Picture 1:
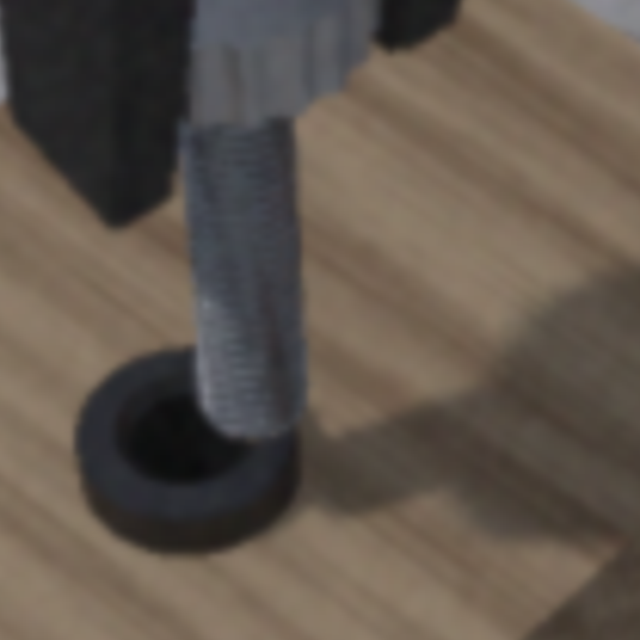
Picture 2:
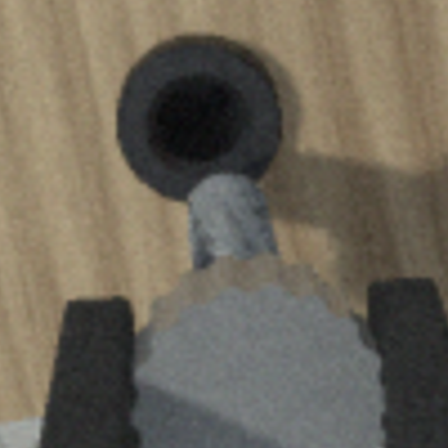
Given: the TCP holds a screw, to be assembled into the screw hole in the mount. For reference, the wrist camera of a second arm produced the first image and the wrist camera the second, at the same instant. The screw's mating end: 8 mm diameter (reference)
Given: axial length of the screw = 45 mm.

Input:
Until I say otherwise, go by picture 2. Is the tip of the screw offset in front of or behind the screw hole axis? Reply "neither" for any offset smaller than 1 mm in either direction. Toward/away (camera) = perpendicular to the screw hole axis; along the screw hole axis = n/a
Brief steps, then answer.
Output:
Picture 2: leading end at (227, 210), screw hole at (199, 126)
Picture 1: leading end at (255, 400), screw hole at (186, 428)
Let g be the gap along the axis, d the offset away from picture 2's camera, and s the offset to the right in picture 2
s ≈ 2.2 mm
In picture 2 it looks 8.2 mm out along the axis: 0.28 g + 0.96 d - 0.02 s = 8.2
In picture 1 it looks 1.5 mm out along the axis: 0.63 g - 0.66 d + 0.41 s = 1.5
Solving: g = 7.6 mm, d = 6.4 mm
Answer: behind
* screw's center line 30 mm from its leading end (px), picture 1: (236, 111)
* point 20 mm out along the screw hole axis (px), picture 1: (164, 252)
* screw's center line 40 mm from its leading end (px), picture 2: (254, 379)
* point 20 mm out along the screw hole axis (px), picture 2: (201, 188)
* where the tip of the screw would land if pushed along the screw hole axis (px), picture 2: (225, 185)
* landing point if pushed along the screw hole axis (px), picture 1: (262, 465)

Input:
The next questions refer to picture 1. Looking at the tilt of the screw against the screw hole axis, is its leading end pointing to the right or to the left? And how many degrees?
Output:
left, 1°

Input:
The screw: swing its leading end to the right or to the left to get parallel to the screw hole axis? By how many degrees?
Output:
right, 1°
